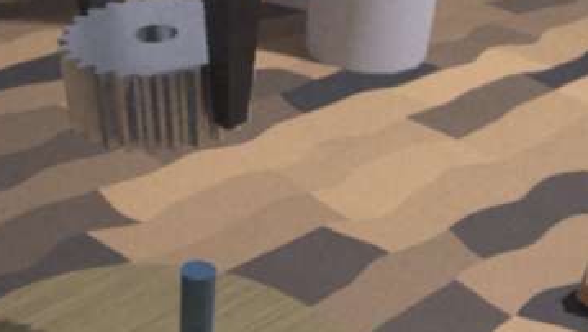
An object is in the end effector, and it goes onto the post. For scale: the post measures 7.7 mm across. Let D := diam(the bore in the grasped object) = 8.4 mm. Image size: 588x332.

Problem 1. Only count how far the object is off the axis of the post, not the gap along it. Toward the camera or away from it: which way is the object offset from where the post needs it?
Away
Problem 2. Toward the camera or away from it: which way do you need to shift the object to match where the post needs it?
Toward
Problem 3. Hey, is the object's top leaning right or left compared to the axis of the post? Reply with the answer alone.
Left
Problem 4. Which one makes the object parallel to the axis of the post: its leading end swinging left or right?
Left
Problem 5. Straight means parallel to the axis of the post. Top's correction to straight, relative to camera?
4° away from the camera.
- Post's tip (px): [198, 269]
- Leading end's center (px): [161, 106]
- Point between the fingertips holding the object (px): [163, 88]
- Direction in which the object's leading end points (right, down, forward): [0.05, 0.74, 0.68]
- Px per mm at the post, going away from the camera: 2.5
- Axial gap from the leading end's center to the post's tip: 31.5 mm
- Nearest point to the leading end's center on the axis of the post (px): [204, 131]
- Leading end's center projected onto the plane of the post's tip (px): [160, 242]
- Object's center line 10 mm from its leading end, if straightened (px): [162, 57]
